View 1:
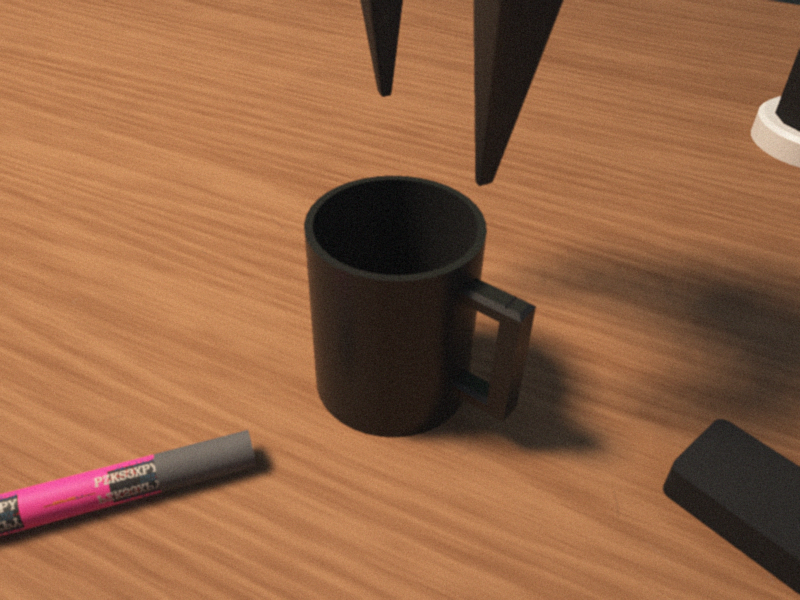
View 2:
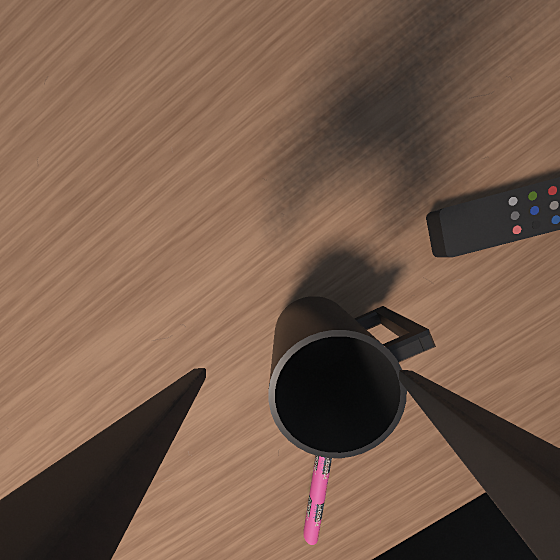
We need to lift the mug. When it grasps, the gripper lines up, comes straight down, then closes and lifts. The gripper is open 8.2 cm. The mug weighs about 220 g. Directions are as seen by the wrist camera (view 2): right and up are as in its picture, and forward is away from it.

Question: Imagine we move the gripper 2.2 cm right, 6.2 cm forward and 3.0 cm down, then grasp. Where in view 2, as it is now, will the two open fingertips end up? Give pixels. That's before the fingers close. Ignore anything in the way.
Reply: (266, 378) and (382, 379)

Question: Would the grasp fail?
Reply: No

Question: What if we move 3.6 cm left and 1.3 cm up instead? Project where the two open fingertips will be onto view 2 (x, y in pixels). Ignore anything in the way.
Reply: (122, 343) and (314, 345)

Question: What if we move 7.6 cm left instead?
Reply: (29, 373) and (220, 374)

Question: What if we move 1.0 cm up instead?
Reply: (205, 349) and (399, 351)

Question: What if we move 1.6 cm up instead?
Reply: (205, 335) and (399, 336)

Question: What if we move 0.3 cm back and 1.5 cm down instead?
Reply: (203, 412) and (402, 414)

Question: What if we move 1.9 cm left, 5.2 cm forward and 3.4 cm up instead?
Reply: (204, 289) and (327, 289)

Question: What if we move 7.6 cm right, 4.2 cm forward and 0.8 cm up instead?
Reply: (351, 331) and (485, 332)
